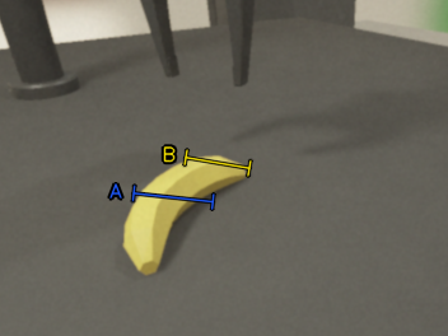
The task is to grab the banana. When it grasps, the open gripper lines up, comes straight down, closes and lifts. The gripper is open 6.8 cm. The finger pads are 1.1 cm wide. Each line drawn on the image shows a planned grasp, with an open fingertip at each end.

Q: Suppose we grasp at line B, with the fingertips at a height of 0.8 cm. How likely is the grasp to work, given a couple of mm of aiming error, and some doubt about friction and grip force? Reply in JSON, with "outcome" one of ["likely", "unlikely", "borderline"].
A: {"outcome": "unlikely"}
